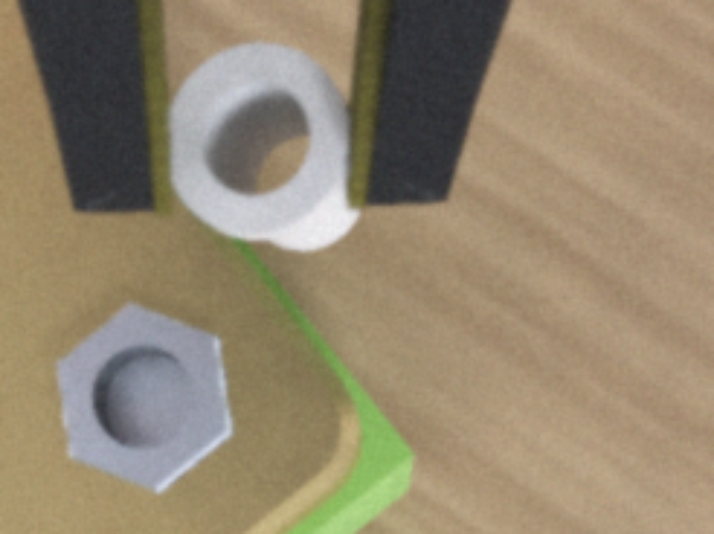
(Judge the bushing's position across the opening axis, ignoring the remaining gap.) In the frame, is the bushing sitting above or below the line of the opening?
Above
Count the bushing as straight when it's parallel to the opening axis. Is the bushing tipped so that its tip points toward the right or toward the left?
Its tip points toward the right.
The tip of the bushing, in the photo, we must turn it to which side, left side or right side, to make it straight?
left
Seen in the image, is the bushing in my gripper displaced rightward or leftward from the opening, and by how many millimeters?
Rightward, 19.0 mm
